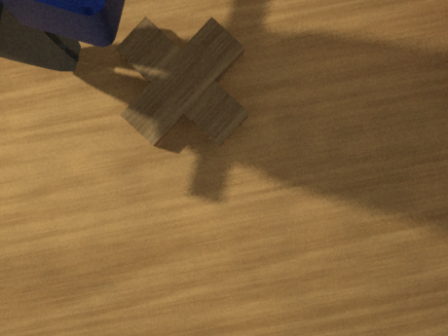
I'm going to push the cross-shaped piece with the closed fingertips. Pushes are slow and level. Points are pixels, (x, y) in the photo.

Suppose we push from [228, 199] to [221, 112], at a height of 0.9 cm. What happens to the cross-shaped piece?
It slides, and turns counterclockwise by about 20° (seen from above).
